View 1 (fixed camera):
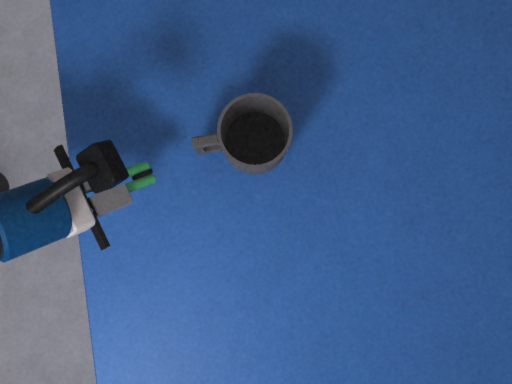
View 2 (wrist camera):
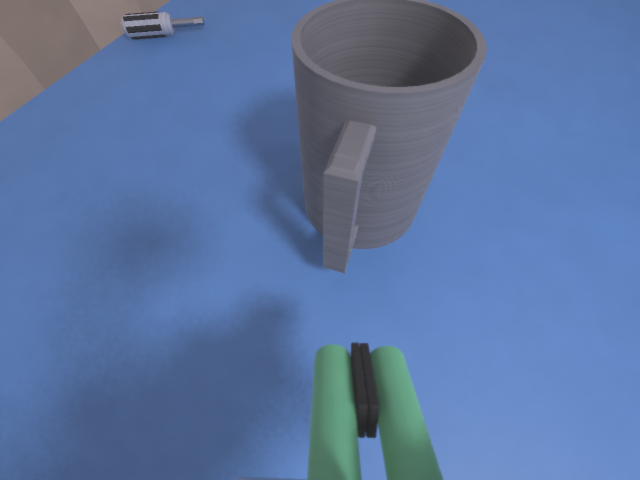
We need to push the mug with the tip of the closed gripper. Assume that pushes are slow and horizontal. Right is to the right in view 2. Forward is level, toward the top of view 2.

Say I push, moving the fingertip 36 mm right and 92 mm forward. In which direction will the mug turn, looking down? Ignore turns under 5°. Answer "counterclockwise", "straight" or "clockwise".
counterclockwise

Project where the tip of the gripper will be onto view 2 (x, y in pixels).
(425, 139)
